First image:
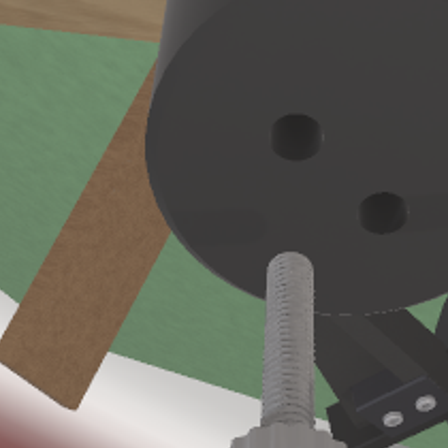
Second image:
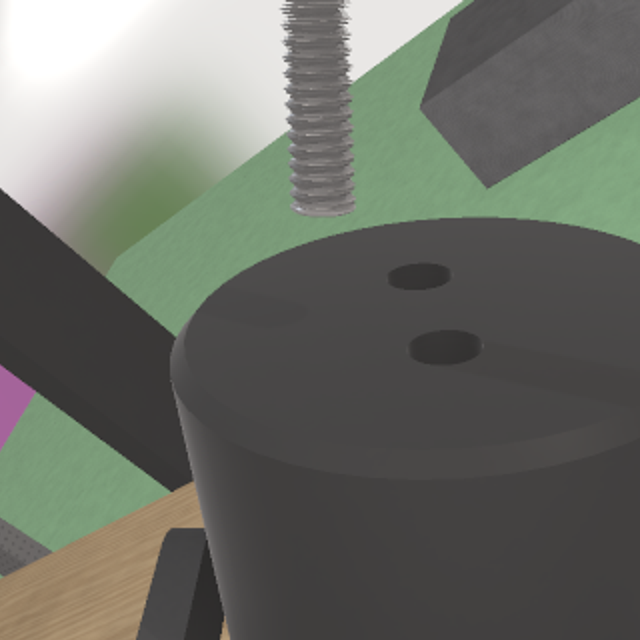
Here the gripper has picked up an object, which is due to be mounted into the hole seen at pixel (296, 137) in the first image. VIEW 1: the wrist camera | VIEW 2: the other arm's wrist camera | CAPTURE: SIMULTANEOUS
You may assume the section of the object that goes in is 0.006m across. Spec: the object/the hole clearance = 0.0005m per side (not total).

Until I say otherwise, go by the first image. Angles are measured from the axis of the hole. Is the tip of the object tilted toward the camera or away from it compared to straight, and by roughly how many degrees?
Away from the camera, 7°

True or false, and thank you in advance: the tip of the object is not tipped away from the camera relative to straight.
False

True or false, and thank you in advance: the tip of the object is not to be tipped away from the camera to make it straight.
True

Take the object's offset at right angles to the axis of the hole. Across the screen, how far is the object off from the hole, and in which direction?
0.6 mm to the left

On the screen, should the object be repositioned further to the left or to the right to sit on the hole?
It should be repositioned further to the right.

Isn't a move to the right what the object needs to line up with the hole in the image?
Yes

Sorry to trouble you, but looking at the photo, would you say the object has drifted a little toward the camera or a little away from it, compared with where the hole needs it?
away
